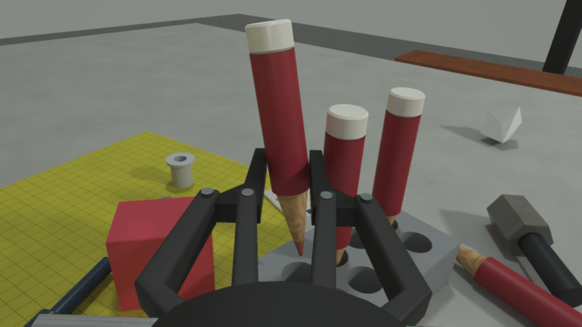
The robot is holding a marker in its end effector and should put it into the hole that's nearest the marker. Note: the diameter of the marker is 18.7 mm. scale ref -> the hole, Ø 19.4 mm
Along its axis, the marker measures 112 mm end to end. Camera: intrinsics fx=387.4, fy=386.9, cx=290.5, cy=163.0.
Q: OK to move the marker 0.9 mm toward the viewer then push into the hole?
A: Not yet. Tilt the marker's tail end 10° to the right and 5° toward the viewer, pivoting on its bottom. Then make that move, and slide it straight in.
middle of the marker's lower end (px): (301, 255)
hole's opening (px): (299, 274)
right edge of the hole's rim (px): (318, 276)
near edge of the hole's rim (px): (298, 288)
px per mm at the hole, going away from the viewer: 1.4
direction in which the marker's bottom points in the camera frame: [0.13, 0.92, 0.37]
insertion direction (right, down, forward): [-0.04, 0.88, 0.47]
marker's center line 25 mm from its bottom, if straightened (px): (303, 214)
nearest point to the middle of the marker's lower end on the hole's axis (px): (301, 256)
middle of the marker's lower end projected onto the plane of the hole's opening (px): (299, 273)
